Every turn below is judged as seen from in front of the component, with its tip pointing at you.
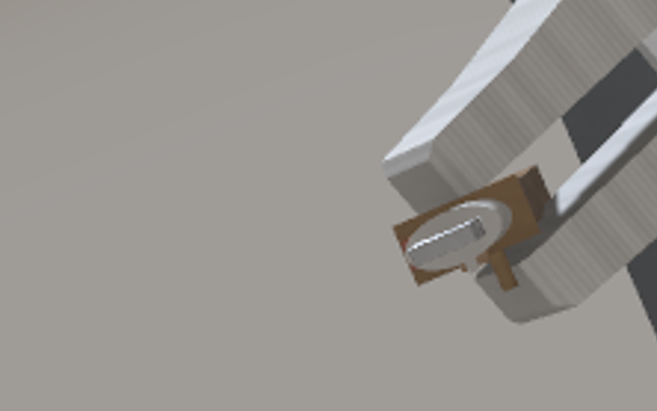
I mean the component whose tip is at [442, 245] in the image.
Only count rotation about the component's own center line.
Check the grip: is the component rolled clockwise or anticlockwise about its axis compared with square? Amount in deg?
clockwise, 16°
